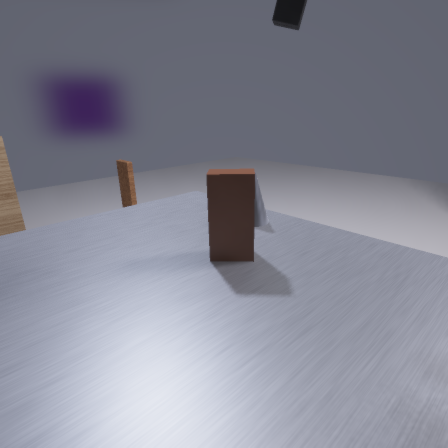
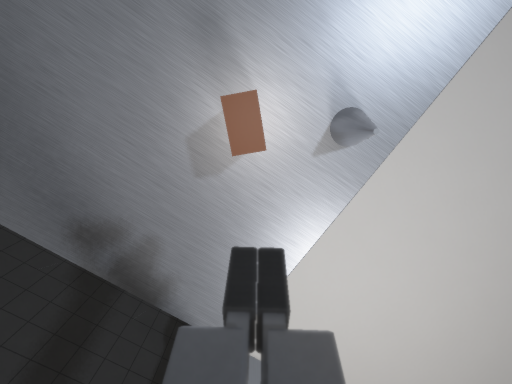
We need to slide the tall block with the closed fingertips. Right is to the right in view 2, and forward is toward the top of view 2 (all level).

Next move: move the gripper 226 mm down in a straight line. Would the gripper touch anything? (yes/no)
yes
